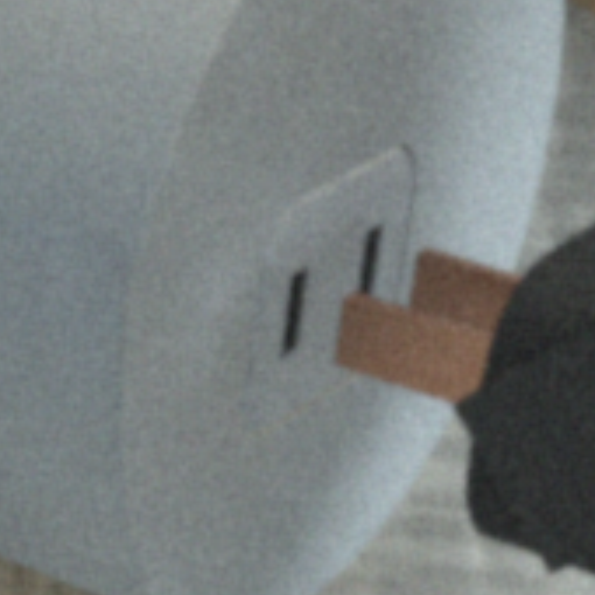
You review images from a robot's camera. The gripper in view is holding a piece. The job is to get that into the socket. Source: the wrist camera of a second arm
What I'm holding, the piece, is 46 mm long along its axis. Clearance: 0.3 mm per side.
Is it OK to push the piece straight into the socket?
Yes. It's lined up and straight, so slide it straight in.
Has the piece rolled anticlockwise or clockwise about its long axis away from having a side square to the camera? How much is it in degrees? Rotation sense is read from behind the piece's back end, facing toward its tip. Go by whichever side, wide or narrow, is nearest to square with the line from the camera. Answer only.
Anticlockwise, 25 deg
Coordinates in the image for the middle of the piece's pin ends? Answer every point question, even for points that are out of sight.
(378, 304)
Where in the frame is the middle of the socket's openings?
(332, 289)
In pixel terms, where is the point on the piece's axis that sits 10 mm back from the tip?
(485, 338)
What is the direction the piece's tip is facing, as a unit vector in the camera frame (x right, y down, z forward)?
[-0.77, -0.33, 0.54]
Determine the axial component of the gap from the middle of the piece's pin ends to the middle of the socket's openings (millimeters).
4 mm
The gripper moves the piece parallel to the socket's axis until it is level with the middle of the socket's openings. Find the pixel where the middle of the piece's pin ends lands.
(332, 289)
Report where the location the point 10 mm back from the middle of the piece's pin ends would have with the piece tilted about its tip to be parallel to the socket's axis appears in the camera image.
(485, 338)
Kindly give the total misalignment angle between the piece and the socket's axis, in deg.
0 deg
